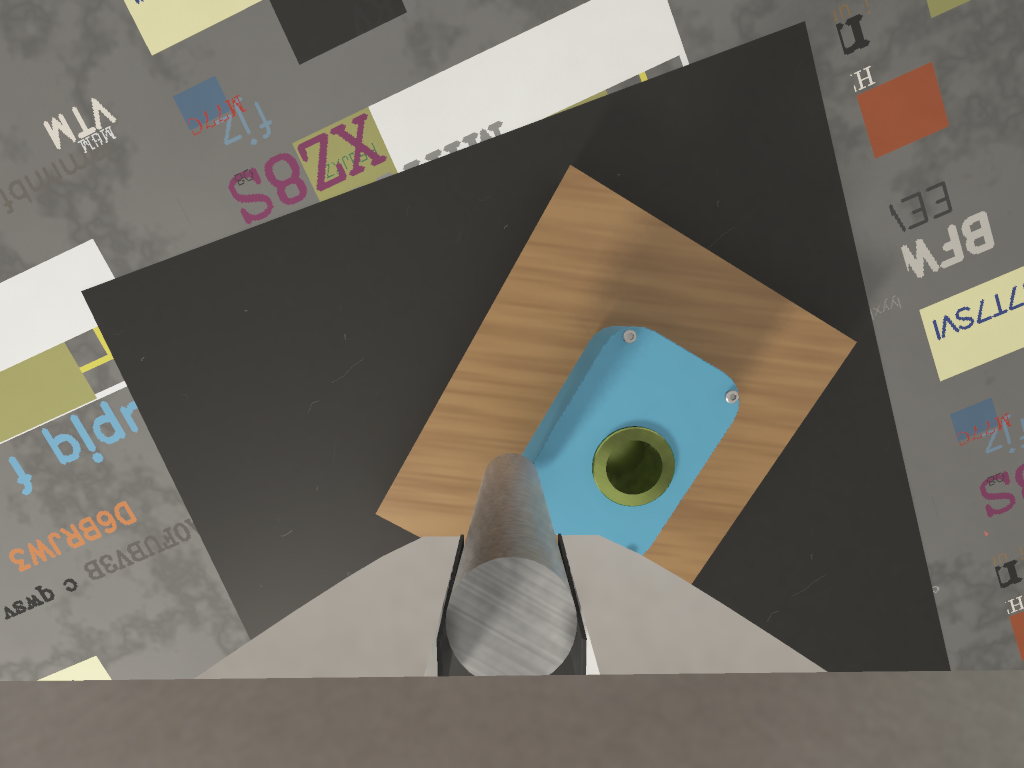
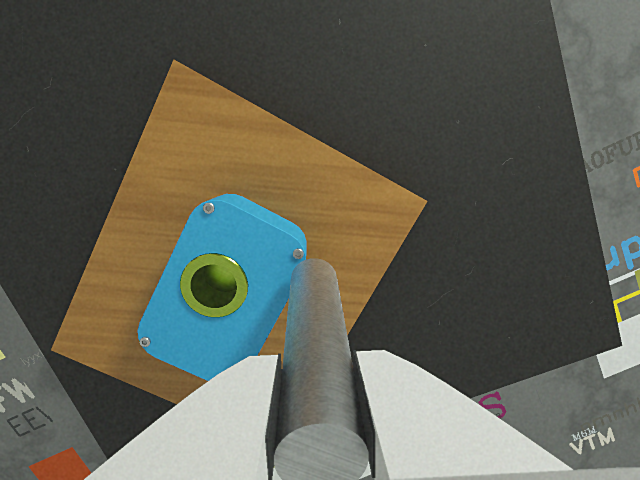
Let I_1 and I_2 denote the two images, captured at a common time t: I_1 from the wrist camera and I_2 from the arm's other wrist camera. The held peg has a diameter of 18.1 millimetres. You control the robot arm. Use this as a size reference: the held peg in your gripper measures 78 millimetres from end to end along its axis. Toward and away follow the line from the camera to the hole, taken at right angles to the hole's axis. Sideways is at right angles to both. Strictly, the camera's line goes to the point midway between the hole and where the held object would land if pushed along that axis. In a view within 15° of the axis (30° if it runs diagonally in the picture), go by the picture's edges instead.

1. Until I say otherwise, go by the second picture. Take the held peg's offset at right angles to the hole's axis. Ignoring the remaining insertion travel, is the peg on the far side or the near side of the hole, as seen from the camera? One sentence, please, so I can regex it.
It is on the near side.
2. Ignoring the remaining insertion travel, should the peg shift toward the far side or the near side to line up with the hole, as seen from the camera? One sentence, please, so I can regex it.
It should shift toward the far side.
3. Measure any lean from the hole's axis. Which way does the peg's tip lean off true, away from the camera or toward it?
Toward
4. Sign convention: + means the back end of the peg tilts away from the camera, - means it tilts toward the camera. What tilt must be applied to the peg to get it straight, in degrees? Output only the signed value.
-6
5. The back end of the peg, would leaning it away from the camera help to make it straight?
No
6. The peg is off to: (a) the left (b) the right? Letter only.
b
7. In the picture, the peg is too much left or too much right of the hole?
Too much right
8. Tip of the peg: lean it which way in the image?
Right
